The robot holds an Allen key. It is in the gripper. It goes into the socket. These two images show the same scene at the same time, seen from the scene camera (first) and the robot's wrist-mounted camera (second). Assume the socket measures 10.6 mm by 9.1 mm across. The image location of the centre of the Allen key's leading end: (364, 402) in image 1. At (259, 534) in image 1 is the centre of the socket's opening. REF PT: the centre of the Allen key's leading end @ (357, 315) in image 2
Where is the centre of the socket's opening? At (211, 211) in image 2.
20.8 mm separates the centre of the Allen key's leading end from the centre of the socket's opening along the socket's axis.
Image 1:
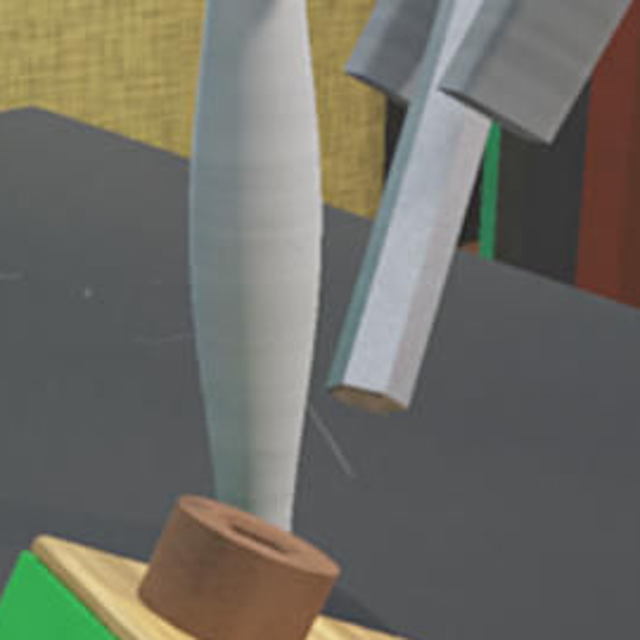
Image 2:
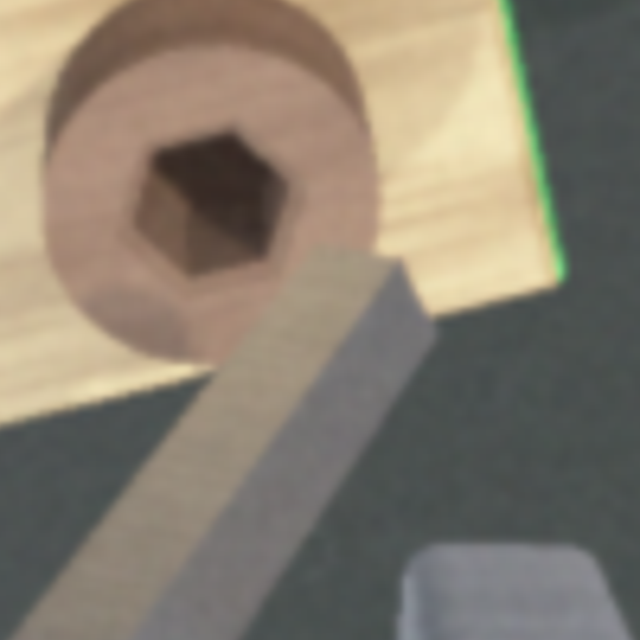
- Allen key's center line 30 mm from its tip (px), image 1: (434, 166)
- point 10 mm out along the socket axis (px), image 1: (292, 461)
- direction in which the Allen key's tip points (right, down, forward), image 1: [-0.29, 0.95, -0.12]
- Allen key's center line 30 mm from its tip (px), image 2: (186, 555)
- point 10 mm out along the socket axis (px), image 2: (215, 274)
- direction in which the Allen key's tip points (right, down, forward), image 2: [0.37, -0.51, 0.78]
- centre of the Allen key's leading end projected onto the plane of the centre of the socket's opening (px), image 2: (335, 180)
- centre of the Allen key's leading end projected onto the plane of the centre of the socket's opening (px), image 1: (290, 559)

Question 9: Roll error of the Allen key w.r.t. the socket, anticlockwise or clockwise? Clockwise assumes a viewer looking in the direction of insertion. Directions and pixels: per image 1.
clockwise

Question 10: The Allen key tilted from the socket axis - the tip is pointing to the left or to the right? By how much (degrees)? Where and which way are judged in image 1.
right, 8.4°

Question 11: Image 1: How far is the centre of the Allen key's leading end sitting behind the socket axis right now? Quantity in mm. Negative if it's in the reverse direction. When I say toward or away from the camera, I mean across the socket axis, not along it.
-6.5

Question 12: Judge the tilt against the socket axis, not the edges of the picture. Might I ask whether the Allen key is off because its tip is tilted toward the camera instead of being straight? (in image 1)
Yes

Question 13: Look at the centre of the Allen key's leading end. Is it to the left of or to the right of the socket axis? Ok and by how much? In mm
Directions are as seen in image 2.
right, 8.0 mm

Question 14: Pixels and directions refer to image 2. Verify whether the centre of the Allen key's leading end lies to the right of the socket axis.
yes
